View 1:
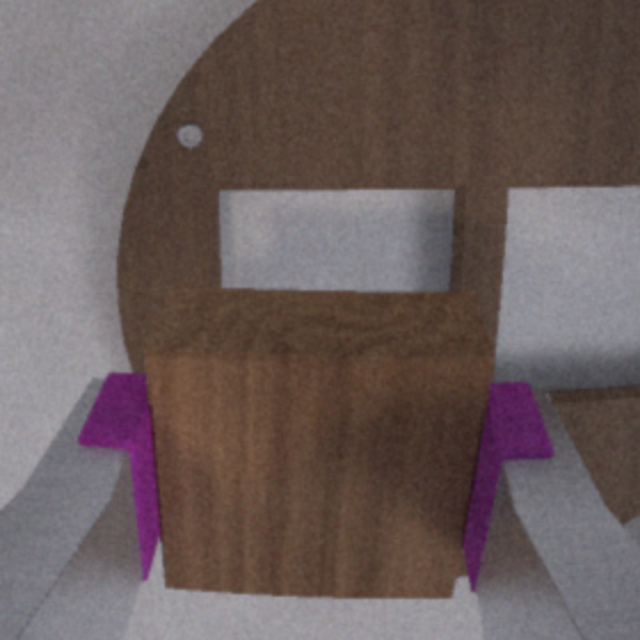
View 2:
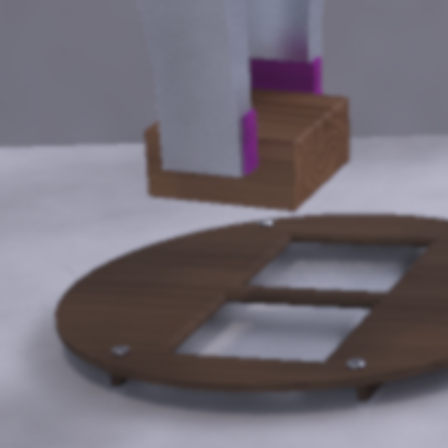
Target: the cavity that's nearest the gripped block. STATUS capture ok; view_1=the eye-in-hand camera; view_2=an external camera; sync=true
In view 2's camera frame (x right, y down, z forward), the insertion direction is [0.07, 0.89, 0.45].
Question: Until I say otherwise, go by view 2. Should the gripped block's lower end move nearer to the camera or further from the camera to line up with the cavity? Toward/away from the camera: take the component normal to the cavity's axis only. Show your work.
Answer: View 2: leading end at (250, 180), cavity at (271, 325)
View 1: leading end at (317, 413), cavity at (336, 303)
Let g be the gap along the axis, d the offset away from view 2's camera, and s the offset to the right in view 2
s ≈ -2.4 mm
In view 2 it looks 42.1 mm out along the axis: 0.94 g + 0.34 d = 42.1
In view 1 it looks -4.5 mm across the axis (right is positive): 0.96 d + 0.29 s = -4.5
Solving: g = 46.2 mm, d = -4.0 mm
Answer: further

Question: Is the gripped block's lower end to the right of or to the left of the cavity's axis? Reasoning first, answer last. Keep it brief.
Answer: Leading end at (250, 180), cavity at (271, 325)
Gap along the axis ≈ 46.1 mm
Pushed straight in, it lands at (264, 330)
Its miss has a component of 7.9 px to the left
Scale that way ≈ 3.34 px/mm
Offset = 7.9 / 3.34 = 2.4 mm
Answer: left

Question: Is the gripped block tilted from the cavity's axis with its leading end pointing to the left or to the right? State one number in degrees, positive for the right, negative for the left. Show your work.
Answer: Leading end at (250, 180)
10 mm back along its center line: (249, 146)
If it were straight, that would be at (247, 146)
The difference has a component of 1.7 px to the right
At about 3.48 px/mm, that's 1.7 / 3.48 = 0.5 mm
Its rear end leans asin(0.5 / 10) = 3° that way, so its leading end points to the left
Answer: -3
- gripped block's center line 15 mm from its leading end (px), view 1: (314, 471)
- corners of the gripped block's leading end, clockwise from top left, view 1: (175, 288), (466, 294), (437, 515), (188, 507)
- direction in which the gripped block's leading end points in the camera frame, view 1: [0.11, -0.30, 0.95]
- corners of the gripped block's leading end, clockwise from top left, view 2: (151, 197), (210, 150), (347, 163), (295, 212)
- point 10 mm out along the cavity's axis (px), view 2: (269, 293)
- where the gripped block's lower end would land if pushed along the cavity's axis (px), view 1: (314, 300)

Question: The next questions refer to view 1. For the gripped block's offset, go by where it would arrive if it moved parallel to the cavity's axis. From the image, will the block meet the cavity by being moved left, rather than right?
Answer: No

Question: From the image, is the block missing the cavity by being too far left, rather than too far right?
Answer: Yes
